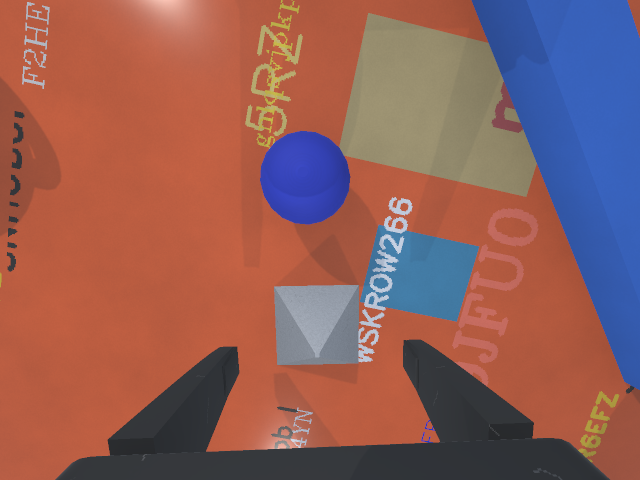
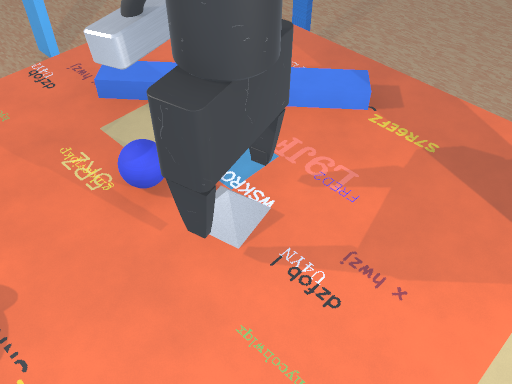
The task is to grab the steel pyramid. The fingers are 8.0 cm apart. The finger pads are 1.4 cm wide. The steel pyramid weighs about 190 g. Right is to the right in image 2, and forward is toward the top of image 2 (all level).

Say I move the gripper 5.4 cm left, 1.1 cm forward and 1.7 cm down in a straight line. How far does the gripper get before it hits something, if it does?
All the way
